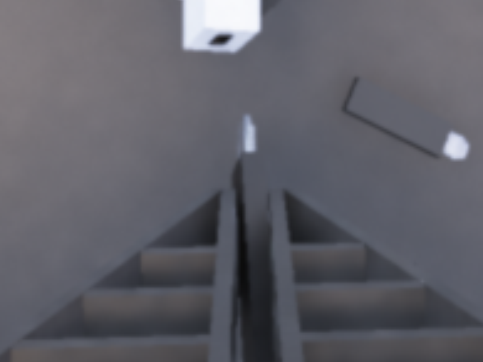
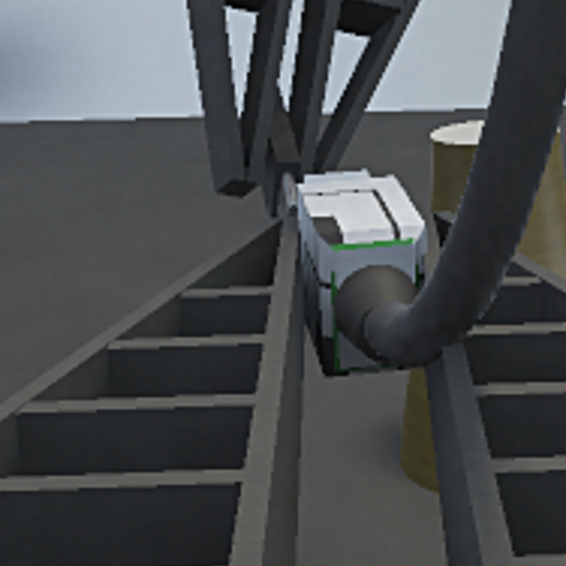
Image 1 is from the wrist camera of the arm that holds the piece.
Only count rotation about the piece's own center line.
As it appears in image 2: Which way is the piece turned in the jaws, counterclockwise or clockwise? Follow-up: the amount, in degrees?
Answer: counterclockwise, 10 degrees

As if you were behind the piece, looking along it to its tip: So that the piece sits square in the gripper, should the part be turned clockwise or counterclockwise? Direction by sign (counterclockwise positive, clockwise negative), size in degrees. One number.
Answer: 10

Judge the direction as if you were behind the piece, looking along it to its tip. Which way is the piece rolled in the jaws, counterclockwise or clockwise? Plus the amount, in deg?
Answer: clockwise, 10 degrees

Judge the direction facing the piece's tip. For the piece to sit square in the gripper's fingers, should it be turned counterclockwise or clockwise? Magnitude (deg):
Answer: clockwise, 10 degrees

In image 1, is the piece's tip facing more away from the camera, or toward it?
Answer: away
